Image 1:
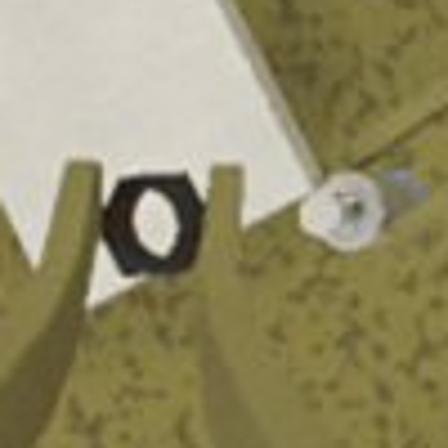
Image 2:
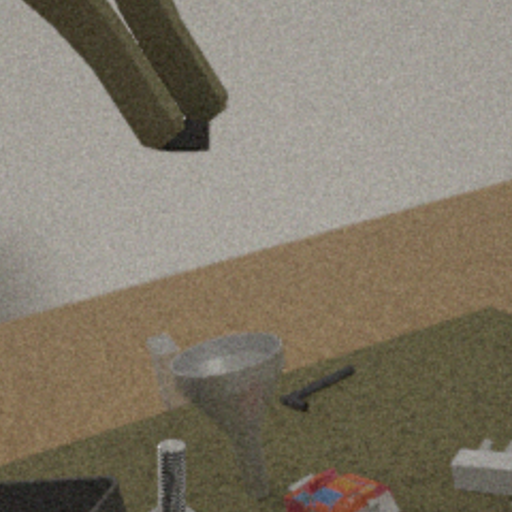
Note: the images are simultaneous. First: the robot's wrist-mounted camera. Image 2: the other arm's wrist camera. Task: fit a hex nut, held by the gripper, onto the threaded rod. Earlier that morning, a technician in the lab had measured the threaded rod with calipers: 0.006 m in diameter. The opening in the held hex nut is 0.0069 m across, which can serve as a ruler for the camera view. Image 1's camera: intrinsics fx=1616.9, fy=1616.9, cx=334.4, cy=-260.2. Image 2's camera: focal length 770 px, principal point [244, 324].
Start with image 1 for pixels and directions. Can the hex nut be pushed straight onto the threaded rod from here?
No. Swing the hex nut's tail end 5 degrees to the right and 5 degrees toward the top of the picture, pivoting on its leading end. Shift the hex nut 2 mm to the right and 1 mm toward the bottom of the picture. Then slide it straight on.
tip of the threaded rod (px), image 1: [319, 213]
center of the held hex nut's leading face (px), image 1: [165, 220]
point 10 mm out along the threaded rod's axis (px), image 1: [300, 215]
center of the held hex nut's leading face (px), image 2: [180, 150]
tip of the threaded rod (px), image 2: [171, 445]
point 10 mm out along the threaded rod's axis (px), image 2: [171, 400]
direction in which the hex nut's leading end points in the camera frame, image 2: [-0.01, 0.99, 0.16]
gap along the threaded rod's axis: 60 mm
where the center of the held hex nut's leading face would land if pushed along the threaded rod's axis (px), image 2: [179, 443]
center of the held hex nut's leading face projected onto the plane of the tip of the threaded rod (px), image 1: [308, 206]

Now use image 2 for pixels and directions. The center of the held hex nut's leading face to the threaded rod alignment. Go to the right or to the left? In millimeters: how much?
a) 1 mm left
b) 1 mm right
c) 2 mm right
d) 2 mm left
d

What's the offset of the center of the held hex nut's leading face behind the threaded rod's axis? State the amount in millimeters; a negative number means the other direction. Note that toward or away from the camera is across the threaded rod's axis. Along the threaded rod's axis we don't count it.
1

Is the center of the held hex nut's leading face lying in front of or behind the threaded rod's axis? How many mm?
behind, 1 mm
